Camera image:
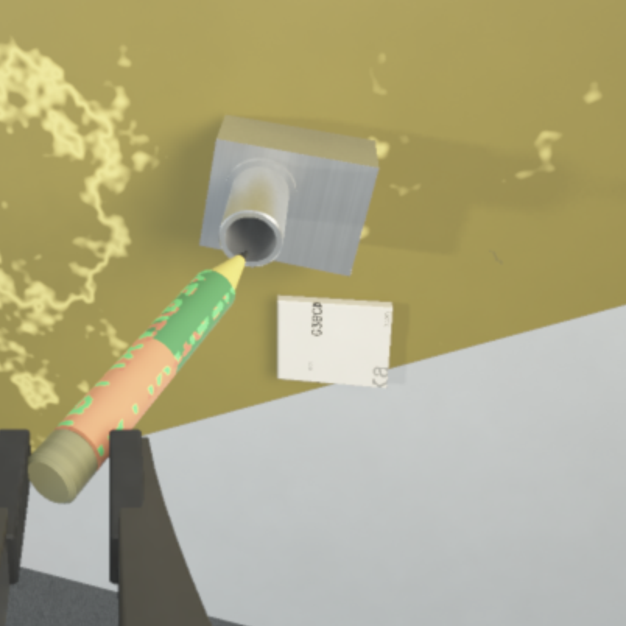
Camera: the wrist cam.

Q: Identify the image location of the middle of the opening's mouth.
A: [250, 239]
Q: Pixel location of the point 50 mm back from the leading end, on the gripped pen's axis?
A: [155, 358]
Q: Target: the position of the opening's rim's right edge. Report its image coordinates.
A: [275, 245]
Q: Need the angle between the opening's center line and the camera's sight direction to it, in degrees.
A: 29°
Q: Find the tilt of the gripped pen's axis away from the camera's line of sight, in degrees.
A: 37°
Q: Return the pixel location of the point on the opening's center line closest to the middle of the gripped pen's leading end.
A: [247, 253]
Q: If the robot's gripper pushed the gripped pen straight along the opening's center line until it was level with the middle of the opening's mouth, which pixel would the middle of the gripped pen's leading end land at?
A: [249, 238]
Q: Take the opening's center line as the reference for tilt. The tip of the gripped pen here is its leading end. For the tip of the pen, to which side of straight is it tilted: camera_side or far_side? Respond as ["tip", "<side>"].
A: ["tip", "camera_side"]
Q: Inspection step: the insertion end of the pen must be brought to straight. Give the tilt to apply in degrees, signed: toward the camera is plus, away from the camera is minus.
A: -4°
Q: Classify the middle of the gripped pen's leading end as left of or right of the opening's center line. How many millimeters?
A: left, 0.3 mm
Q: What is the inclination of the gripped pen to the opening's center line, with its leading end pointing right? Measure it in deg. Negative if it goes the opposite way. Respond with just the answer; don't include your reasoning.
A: 17
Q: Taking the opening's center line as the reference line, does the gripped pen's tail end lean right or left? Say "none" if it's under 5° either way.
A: left
